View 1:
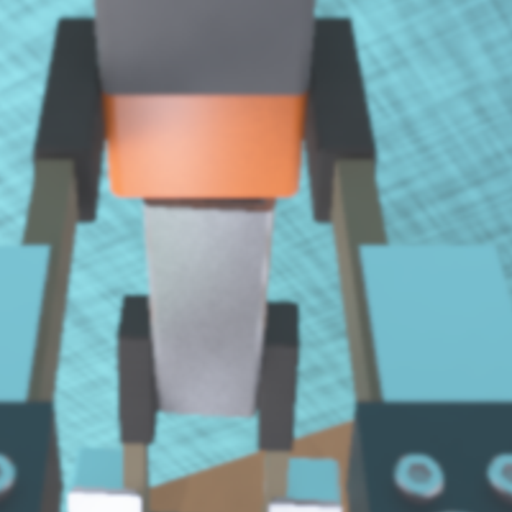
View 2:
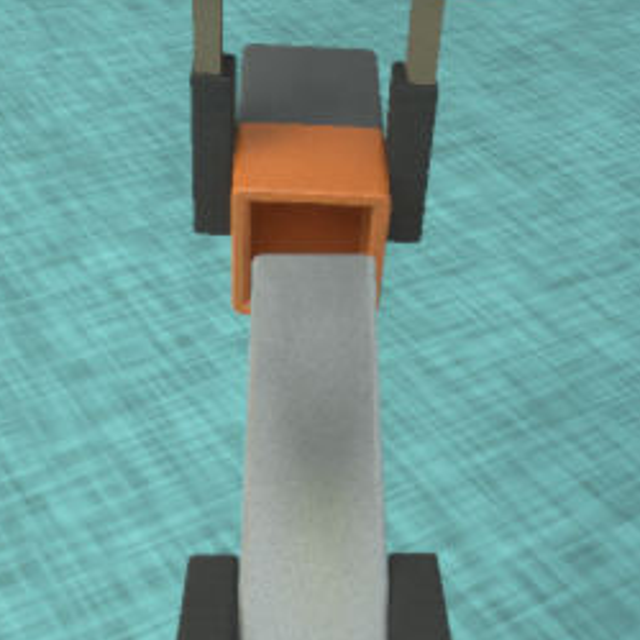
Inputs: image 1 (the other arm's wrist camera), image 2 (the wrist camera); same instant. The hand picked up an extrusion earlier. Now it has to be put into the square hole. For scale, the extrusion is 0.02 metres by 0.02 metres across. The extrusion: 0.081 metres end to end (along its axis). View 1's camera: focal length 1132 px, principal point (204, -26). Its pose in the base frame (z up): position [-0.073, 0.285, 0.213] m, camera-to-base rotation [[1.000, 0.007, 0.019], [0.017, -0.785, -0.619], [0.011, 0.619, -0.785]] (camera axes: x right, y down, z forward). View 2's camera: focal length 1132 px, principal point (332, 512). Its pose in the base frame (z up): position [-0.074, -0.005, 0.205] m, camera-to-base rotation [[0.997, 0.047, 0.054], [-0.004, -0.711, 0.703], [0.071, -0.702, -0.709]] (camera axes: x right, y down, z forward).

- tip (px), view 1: (211, 152)
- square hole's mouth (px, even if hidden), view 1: (204, 126)
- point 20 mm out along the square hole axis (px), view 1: (204, 208)
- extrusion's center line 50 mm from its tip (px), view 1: (210, 299)
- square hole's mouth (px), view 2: (308, 258)
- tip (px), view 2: (314, 299)
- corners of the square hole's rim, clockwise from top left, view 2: (249, 204), (372, 210), (362, 308), (248, 303)
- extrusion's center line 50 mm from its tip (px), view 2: (314, 546)
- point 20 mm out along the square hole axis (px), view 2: (308, 333)
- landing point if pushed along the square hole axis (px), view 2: (313, 268)
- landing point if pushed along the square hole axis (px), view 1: (211, 115)

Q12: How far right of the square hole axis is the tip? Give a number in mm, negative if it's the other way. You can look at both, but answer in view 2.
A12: 0.9

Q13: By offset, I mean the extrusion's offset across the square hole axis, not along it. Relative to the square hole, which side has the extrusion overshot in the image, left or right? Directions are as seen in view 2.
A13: Right

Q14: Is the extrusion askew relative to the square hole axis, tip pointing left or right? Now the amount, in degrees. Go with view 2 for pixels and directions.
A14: 0 deg

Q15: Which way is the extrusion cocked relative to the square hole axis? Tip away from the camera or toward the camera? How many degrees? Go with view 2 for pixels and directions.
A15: toward, 7 deg

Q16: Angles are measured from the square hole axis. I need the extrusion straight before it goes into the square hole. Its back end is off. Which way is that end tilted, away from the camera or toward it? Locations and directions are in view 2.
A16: Away from the camera.

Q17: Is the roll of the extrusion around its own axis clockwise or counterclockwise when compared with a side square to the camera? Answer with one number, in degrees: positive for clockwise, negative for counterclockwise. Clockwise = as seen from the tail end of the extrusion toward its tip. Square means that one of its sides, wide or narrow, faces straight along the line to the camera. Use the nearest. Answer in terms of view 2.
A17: 0

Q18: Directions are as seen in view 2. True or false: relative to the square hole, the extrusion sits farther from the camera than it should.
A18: True

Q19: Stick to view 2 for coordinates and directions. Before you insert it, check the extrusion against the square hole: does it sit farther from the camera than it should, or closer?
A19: Farther

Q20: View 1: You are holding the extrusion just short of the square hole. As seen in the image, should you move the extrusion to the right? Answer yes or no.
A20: No
